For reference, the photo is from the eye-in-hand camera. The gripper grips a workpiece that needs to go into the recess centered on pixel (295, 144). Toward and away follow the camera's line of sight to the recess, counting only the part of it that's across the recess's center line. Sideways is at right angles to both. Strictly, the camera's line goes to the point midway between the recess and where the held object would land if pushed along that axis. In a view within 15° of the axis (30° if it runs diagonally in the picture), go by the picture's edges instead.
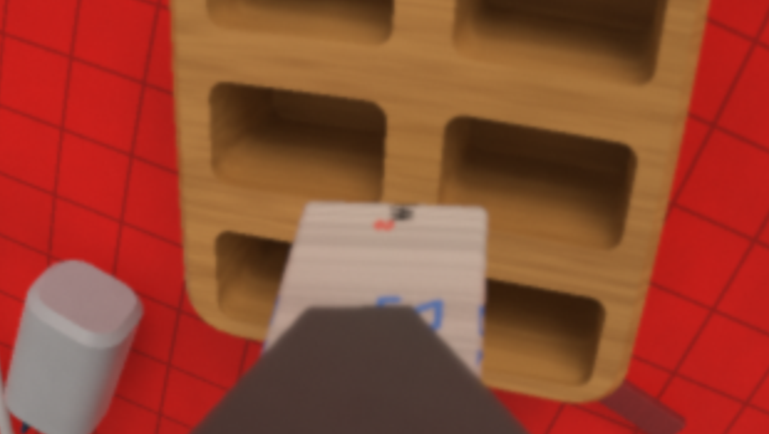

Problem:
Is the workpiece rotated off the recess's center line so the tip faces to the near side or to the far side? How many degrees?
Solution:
Near side, 2°
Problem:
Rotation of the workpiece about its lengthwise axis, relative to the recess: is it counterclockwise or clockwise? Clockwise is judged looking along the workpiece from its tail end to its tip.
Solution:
Counterclockwise
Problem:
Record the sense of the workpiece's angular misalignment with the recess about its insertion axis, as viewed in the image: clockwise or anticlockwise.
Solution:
anticlockwise
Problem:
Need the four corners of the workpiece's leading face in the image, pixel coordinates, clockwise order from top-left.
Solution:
(308, 203), (482, 208), (480, 284), (316, 278)
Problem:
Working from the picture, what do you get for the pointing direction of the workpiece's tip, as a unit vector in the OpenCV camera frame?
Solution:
[0.10, -0.66, 0.74]
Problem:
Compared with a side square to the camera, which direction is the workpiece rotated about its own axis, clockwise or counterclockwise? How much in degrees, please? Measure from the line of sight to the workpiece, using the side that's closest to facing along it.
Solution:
Counterclockwise, 9°
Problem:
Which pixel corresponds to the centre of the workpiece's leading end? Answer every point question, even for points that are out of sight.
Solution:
(396, 244)
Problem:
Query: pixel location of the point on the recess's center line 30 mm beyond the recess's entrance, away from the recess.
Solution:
(230, 224)
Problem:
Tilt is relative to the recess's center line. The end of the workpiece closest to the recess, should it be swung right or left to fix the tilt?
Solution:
It should be swung right.
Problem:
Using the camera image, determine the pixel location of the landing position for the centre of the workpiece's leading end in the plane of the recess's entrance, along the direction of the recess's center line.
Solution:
(419, 198)
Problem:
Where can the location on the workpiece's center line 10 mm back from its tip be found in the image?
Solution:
(390, 283)
